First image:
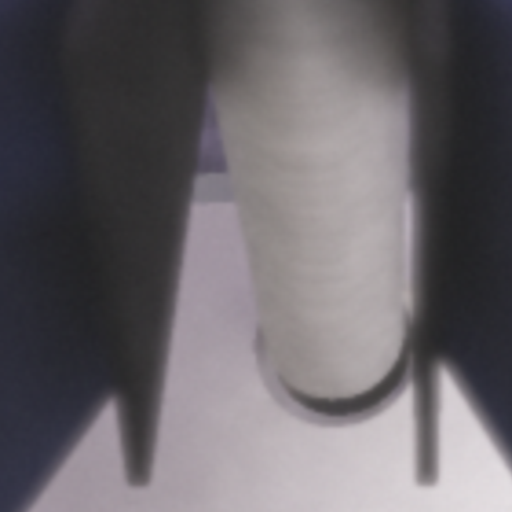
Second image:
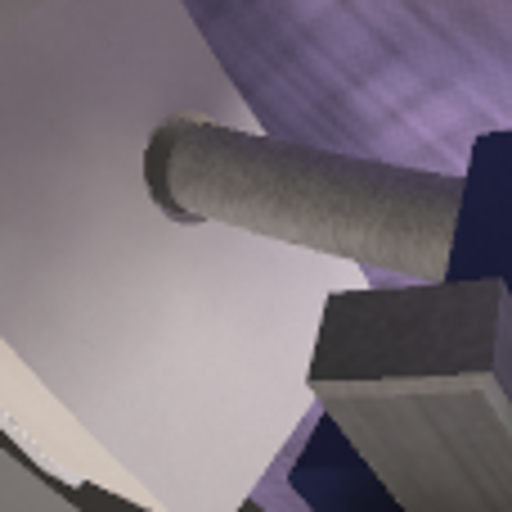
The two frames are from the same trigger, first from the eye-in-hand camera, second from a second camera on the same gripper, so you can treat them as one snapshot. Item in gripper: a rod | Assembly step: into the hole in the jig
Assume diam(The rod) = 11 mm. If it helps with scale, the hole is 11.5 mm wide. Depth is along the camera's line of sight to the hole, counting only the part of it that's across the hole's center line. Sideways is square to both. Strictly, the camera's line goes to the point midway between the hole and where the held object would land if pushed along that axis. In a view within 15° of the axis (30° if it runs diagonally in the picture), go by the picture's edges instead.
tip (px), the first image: [333, 326]
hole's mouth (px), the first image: [339, 337]
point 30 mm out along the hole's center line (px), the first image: [249, 178]
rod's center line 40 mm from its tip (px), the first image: [312, 90]
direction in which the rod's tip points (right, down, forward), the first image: [0.00, 0.57, 0.82]
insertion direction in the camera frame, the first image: [0.17, 0.58, 0.80]
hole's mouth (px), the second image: [189, 167]
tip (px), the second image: [202, 168]
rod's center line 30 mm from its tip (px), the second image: [408, 220]
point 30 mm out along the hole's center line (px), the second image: [371, 183]
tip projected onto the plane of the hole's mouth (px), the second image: [189, 167]
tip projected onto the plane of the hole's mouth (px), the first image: [339, 337]
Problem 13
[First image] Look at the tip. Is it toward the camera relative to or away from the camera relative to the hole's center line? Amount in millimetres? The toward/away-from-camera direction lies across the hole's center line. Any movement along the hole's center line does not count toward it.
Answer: 0.0 mm
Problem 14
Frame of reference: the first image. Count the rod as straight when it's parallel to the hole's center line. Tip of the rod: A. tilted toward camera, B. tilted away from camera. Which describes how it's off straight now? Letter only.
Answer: B
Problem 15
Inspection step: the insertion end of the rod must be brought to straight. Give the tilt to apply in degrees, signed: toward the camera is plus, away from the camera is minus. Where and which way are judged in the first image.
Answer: 5°
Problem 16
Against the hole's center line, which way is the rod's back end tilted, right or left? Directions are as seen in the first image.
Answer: right
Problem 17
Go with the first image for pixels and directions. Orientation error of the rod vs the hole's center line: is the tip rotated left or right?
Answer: left
